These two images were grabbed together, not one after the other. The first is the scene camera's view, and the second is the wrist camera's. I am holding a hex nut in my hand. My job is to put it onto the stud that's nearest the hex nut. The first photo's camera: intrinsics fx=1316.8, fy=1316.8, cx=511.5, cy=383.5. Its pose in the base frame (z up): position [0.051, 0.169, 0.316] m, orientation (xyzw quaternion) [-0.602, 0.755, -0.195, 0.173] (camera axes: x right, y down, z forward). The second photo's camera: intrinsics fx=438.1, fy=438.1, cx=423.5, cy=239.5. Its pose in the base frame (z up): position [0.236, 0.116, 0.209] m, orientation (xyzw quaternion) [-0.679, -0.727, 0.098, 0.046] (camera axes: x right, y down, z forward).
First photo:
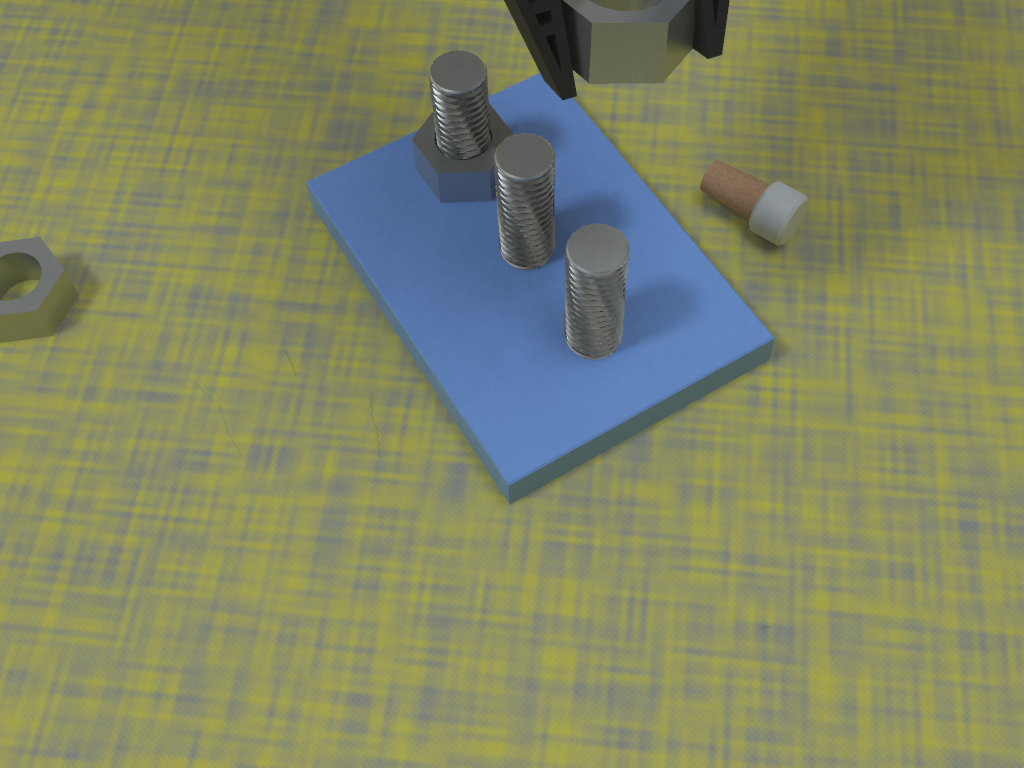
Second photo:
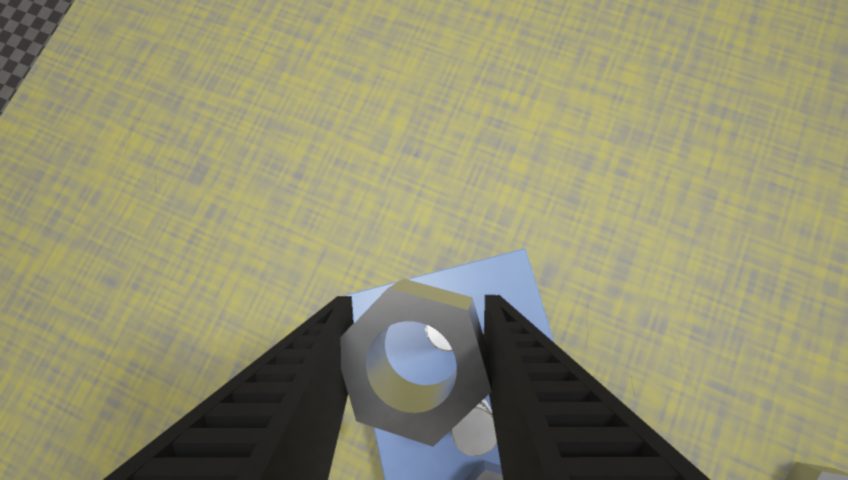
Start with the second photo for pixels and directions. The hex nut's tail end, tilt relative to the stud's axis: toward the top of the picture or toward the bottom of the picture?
Down
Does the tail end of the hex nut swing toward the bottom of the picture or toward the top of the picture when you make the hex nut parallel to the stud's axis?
Up
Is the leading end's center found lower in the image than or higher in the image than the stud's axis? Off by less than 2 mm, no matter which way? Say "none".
Lower
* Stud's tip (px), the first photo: [597, 247]
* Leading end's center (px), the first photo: [620, 50]
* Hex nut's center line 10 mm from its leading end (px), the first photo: [623, 6]
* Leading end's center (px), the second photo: [423, 346]
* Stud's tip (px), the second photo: [448, 328]
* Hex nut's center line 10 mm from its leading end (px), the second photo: [414, 360]
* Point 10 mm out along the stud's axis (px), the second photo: [447, 328]
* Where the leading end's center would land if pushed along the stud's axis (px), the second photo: [435, 340]
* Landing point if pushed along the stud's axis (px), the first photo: [609, 230]
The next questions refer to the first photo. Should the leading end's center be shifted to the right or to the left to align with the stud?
Left
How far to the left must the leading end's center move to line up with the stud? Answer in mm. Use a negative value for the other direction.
3
